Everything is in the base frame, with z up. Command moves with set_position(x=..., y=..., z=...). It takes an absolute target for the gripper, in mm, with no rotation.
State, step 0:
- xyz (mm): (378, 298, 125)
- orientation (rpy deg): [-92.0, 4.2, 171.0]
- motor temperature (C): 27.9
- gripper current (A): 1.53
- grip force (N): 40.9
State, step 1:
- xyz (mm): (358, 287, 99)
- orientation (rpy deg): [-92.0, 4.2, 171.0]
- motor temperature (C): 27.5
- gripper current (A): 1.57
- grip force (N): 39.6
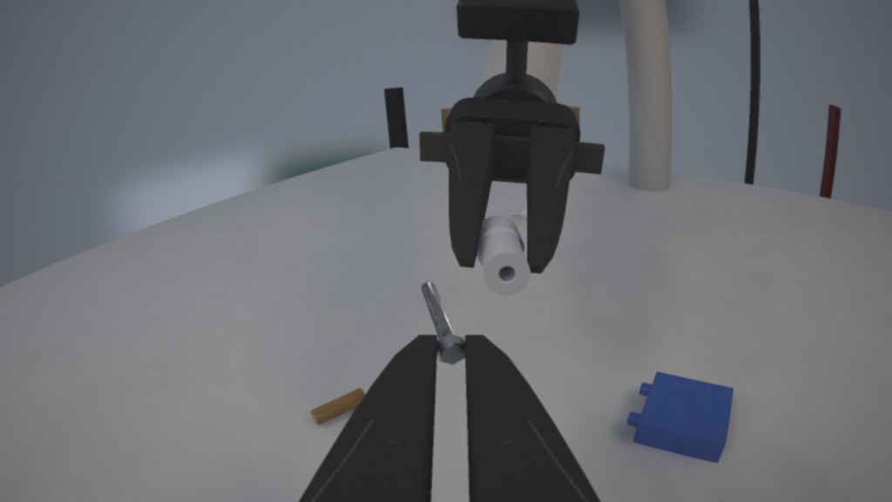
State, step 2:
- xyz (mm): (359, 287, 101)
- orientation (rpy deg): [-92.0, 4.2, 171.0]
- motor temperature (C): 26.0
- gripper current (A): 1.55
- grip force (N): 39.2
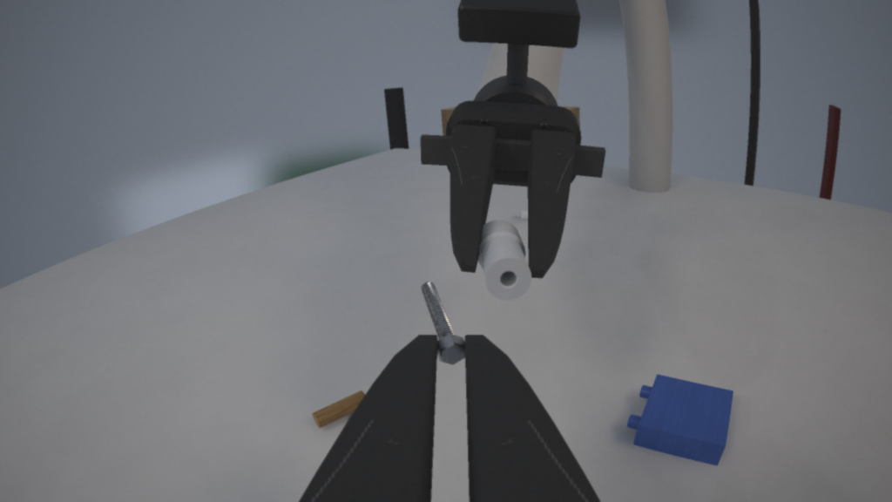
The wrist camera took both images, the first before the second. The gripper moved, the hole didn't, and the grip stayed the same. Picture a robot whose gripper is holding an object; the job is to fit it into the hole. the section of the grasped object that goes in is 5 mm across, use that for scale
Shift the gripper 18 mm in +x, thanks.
set_position(x=377, y=287, z=101)
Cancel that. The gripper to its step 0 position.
set_position(x=378, y=298, z=125)
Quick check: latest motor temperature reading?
26.0 C
